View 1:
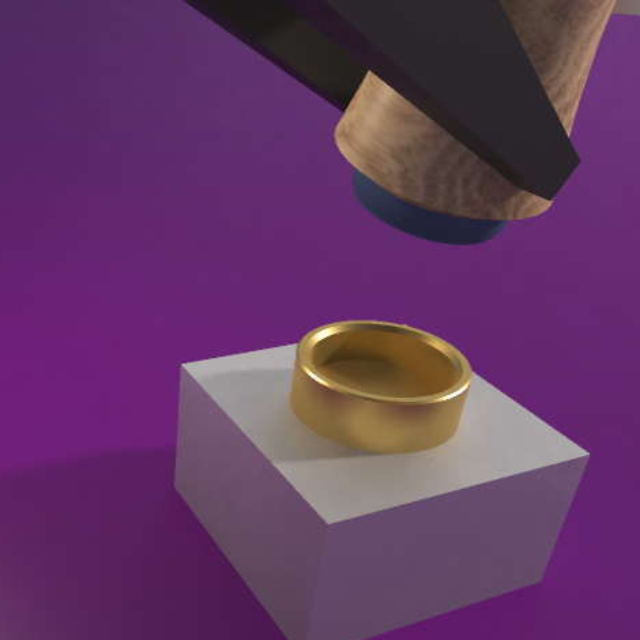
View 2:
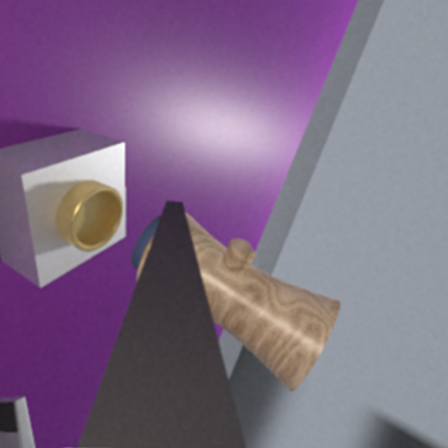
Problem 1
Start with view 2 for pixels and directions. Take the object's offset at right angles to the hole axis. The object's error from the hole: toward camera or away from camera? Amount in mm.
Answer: Away from camera, 1.7 mm.
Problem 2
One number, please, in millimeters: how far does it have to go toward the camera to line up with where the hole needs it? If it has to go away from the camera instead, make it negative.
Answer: +1.7 mm
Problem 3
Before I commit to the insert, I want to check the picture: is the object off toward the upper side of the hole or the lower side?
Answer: It's off toward the upper side in the picture.
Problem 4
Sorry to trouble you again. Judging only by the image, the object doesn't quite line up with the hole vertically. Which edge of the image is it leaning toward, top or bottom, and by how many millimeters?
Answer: Top, 1.6 mm
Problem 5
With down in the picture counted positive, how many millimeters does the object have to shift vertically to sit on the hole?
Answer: 1.6 mm
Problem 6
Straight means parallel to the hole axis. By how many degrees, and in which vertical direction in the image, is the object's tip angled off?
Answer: 6° up
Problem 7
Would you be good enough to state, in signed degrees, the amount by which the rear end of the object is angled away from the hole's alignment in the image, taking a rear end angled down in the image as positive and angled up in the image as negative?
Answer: +6°
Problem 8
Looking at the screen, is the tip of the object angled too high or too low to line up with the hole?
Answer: Too high
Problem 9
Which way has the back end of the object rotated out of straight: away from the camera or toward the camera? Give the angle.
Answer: Away from the camera, 10°
